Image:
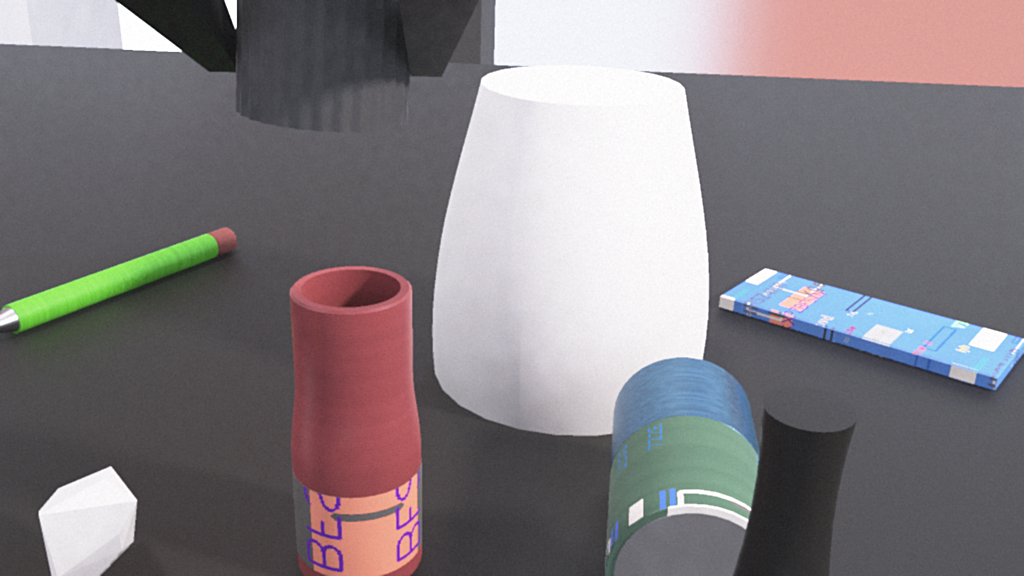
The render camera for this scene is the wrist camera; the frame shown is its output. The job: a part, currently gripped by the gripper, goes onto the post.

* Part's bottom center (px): (322, 113)
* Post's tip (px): (351, 287)
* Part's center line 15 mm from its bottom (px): (326, 24)
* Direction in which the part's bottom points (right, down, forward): [-0.10, 0.93, 0.34]
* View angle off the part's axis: 79°
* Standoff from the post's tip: 35.3 mm
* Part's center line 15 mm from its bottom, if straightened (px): (318, 24)
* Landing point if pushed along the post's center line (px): (331, 301)
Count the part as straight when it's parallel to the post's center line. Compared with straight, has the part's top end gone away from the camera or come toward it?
Away
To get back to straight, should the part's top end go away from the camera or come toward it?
Toward
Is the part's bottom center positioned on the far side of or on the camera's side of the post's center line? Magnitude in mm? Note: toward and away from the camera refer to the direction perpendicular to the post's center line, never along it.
Camera's side, 6.4 mm
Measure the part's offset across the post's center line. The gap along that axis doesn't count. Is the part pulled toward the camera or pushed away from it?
pulled
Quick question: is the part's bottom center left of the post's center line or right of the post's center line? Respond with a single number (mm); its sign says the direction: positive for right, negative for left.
-3.8
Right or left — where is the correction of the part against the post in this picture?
Right
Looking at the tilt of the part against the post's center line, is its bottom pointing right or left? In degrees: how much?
Left, 4°
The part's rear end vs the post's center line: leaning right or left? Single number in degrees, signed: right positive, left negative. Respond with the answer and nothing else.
4
